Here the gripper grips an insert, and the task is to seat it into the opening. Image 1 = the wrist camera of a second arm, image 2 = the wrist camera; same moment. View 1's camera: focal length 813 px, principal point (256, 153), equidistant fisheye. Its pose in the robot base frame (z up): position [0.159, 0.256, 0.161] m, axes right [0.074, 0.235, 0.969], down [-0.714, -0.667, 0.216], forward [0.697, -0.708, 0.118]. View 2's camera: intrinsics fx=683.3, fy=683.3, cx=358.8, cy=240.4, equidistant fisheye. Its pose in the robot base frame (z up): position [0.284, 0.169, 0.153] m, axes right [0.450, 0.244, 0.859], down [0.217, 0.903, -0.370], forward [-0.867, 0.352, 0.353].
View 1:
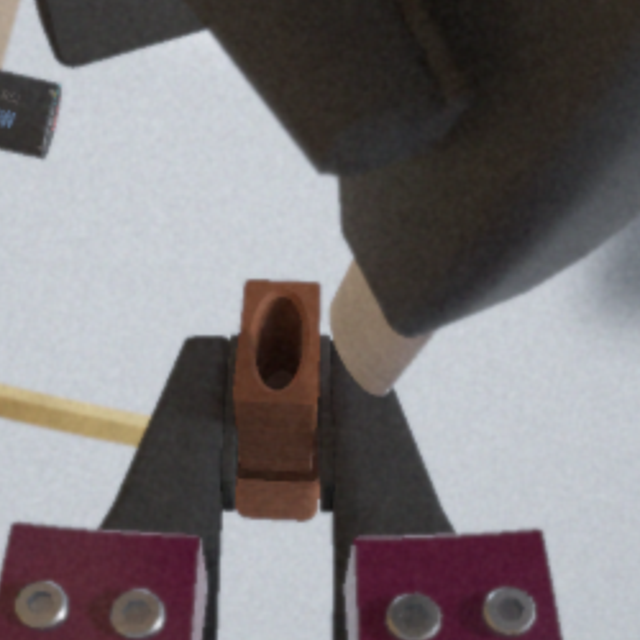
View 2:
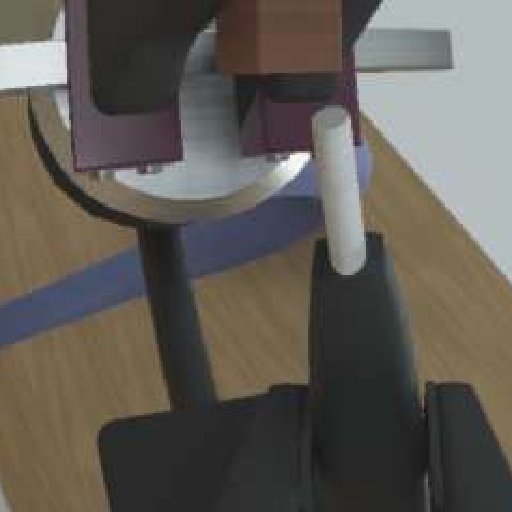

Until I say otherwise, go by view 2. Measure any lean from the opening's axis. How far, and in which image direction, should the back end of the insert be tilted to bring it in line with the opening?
7° to the left
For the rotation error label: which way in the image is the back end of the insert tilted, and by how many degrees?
Right, 7°
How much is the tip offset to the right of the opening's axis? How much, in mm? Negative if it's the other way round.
+6.5
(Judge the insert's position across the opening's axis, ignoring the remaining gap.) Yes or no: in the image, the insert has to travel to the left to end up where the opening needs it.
Yes
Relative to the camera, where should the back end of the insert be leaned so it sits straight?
Toward the camera
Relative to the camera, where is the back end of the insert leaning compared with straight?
Away from the camera
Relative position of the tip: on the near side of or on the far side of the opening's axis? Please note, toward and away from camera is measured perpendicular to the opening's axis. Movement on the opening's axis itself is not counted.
Far side
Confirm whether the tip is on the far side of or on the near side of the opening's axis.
Far side
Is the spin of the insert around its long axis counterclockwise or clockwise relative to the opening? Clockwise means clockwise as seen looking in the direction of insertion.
Counterclockwise
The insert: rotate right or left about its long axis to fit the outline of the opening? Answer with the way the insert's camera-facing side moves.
Right
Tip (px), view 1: (358, 348)
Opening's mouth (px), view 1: (279, 338)
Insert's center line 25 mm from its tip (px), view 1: (432, 229)
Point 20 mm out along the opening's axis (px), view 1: (278, 232)
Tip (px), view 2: (330, 117)
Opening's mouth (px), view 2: (274, 73)
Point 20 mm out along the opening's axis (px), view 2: (280, 242)
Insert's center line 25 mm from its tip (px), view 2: (353, 289)
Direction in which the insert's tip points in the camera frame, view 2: [-0.11, -0.90, -0.42]
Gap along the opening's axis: 5.8 mm
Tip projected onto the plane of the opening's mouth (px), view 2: (329, 71)
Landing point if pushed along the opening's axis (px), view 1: (354, 374)
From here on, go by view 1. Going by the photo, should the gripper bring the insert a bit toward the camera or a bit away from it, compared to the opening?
A bit away from the camera, 4.1 mm.
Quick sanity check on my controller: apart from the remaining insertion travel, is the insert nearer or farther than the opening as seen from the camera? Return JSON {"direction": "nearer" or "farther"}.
{"direction": "nearer"}
